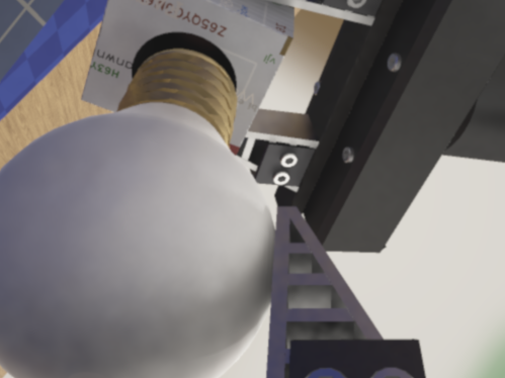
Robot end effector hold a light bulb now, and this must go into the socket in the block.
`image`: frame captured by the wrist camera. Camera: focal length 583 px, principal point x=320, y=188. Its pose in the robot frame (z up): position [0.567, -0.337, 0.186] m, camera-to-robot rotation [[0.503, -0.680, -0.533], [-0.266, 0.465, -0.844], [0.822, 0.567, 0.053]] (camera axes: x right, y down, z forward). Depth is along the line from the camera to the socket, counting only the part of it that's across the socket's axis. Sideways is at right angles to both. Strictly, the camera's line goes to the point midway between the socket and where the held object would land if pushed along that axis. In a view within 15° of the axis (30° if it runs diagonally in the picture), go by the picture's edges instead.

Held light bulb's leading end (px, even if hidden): x=185, y=94
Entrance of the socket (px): x=184, y=80
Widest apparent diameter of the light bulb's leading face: 98 px
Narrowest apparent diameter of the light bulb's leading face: 81 px
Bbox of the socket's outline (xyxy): [131, 31, 236, 124]
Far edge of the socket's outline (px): x=171, y=121
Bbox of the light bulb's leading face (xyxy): [137, 50, 233, 134]
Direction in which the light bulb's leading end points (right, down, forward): [-0.02, -0.63, 0.78]
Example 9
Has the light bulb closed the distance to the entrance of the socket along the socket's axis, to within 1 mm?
No
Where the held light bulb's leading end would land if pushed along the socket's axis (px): x=191, y=77
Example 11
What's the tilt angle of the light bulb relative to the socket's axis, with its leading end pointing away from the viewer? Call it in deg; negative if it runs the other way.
0
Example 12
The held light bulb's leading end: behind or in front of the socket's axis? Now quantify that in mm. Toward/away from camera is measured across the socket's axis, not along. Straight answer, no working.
In front, 2 mm
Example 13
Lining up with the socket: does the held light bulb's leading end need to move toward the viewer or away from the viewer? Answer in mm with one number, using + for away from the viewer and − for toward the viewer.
2
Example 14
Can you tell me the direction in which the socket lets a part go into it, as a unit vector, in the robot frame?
[0.00, -0.94, -0.33]
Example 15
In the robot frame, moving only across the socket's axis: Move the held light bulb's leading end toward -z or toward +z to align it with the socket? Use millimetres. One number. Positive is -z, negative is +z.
1
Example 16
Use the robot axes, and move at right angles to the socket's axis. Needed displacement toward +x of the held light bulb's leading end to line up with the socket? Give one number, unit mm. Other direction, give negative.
-2
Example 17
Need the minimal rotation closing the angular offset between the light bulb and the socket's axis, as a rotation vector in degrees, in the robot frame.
[0, 0, 0]
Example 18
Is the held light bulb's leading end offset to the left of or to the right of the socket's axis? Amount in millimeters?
Right, 1 mm
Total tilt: 0°
